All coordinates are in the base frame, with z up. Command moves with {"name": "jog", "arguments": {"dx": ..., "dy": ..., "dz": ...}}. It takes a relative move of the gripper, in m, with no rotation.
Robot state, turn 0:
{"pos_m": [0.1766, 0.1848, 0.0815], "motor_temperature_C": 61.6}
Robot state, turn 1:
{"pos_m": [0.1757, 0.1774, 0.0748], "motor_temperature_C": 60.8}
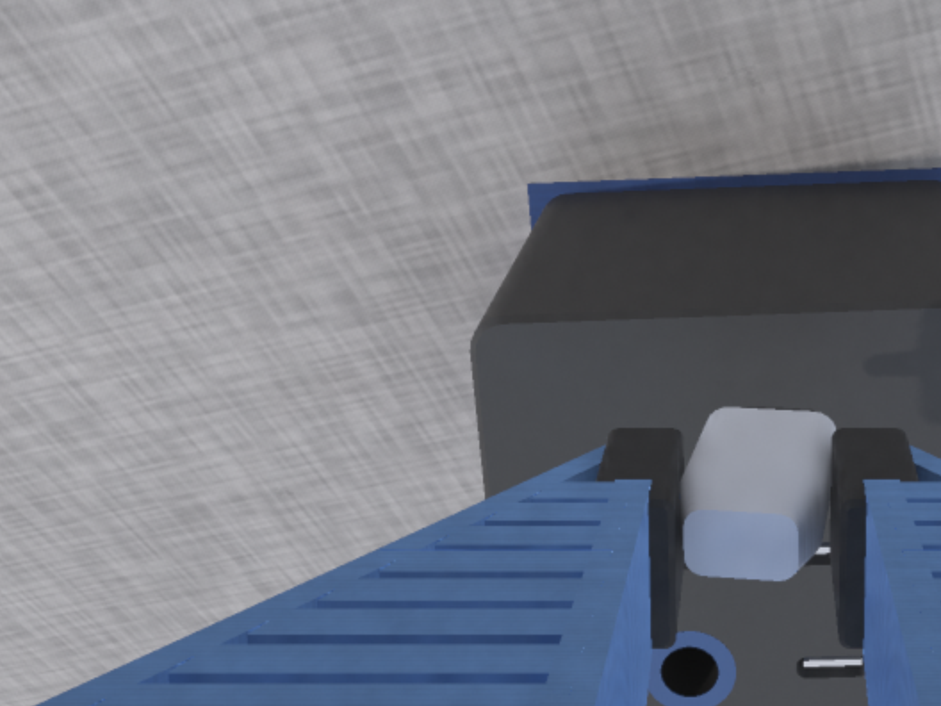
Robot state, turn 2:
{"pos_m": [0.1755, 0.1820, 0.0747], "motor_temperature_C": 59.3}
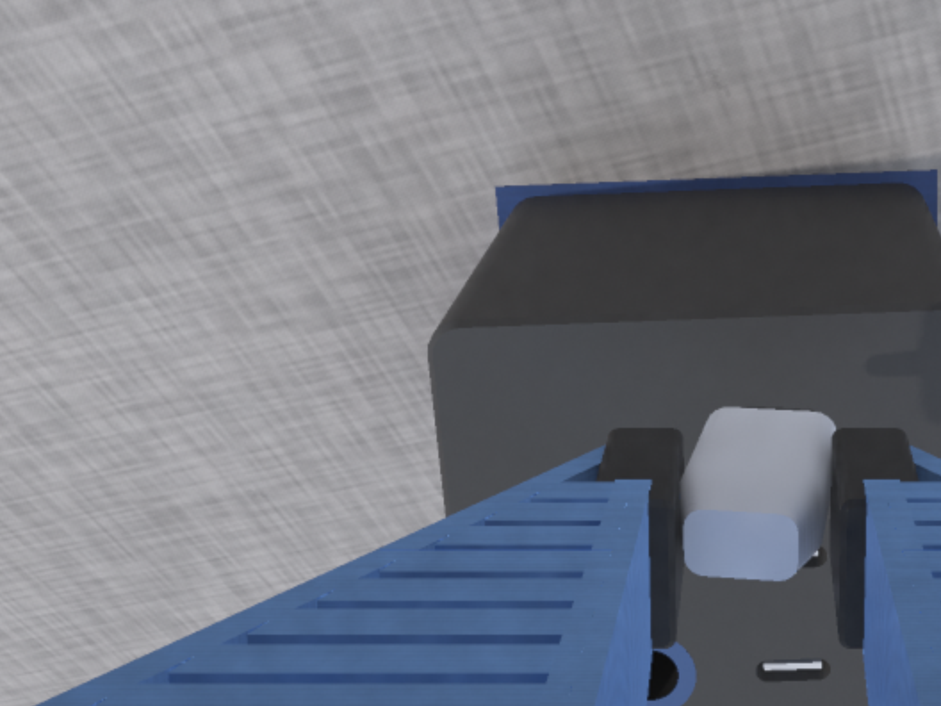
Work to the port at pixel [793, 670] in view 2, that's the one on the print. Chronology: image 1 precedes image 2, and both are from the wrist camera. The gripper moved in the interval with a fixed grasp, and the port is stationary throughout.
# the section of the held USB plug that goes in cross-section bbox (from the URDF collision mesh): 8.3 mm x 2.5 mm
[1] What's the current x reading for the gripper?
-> 0.1755 m

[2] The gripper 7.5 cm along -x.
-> {"name": "jog", "arguments": {"dx": -0.0750, "dy": 0.0000, "dz": 0.0000}}

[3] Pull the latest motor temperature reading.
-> 59.3 C
